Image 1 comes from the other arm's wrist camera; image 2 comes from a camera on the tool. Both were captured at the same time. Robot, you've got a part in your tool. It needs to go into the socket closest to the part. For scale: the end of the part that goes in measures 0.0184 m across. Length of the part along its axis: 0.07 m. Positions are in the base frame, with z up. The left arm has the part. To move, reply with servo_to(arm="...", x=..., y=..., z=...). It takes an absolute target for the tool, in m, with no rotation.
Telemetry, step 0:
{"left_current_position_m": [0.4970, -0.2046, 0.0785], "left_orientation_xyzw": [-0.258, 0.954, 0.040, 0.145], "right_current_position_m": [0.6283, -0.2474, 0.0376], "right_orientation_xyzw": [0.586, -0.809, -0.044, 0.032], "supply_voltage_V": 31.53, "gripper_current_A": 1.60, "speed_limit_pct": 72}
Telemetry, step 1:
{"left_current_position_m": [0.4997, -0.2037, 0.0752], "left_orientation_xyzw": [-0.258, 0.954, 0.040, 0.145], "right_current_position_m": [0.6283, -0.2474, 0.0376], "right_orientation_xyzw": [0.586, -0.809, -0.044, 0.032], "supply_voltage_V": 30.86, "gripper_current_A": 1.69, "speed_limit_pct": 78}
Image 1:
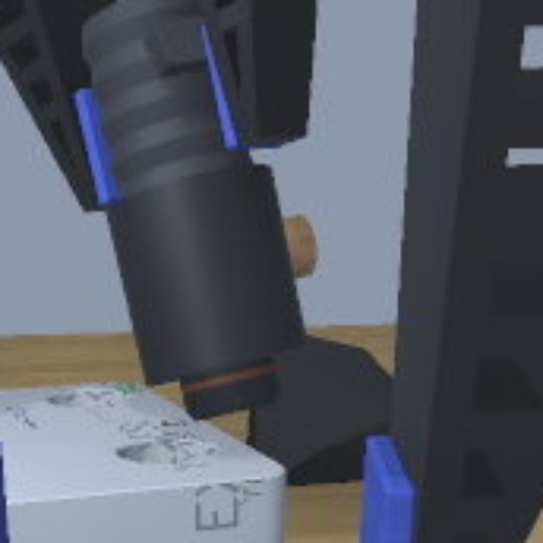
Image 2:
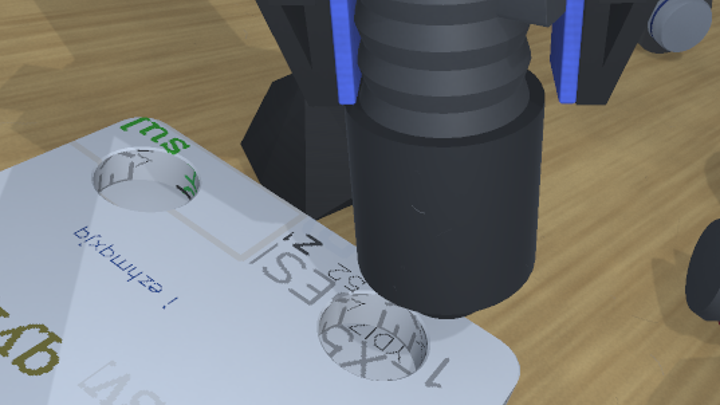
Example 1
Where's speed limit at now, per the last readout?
78%

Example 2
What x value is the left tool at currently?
0.4997
